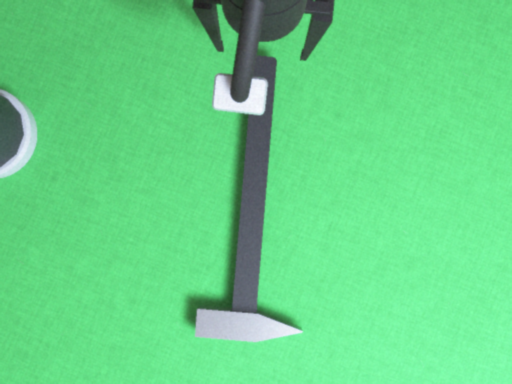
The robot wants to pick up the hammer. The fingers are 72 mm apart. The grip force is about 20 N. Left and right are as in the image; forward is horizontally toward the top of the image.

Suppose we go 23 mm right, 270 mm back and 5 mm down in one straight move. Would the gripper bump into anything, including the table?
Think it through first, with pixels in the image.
Path of the gripper's tip: (261, 54) to (286, 343)
Height above the table: 46 mm to 40 mm
Nothing is in the way.
Answer: No.
